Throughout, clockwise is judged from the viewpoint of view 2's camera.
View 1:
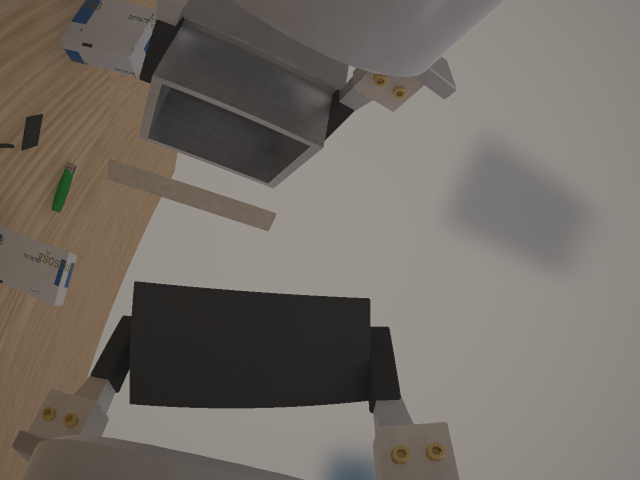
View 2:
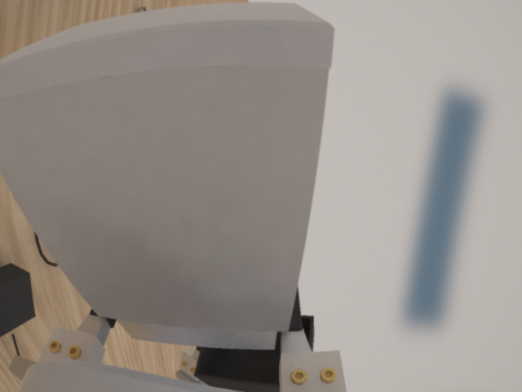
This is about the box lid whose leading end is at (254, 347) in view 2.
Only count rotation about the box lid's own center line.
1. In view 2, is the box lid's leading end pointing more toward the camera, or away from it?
Toward
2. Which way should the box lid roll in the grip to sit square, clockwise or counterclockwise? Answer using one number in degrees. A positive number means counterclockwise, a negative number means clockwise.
-23.6
